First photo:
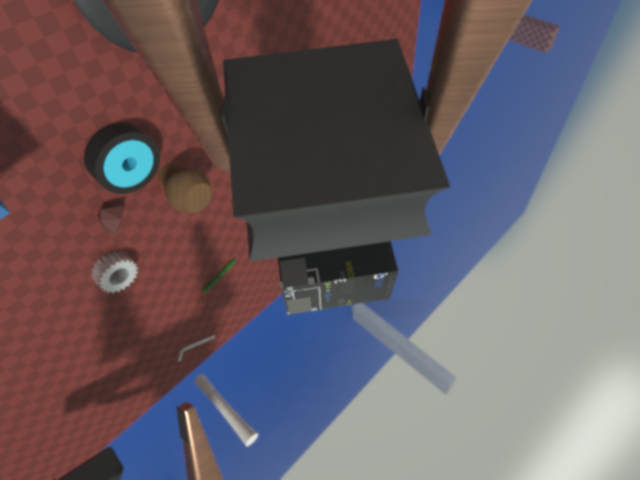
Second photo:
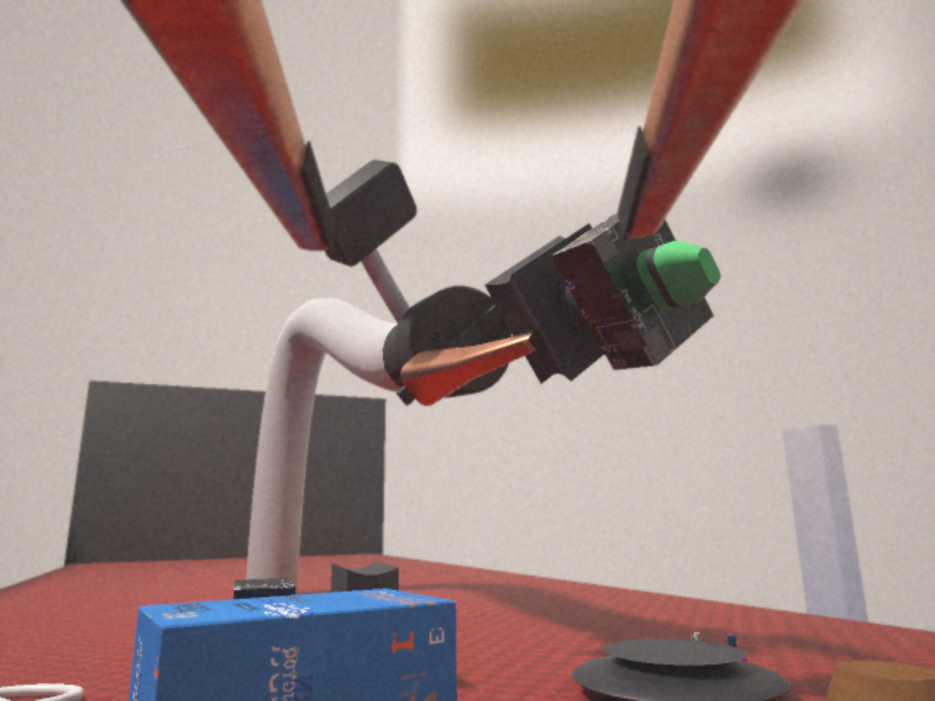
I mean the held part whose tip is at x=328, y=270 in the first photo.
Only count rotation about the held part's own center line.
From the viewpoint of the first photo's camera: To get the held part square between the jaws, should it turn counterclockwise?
no

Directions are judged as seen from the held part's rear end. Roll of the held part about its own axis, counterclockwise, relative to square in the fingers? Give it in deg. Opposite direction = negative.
6.8

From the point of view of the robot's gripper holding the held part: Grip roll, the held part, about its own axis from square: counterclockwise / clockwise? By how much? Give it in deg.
counterclockwise, 6.8°
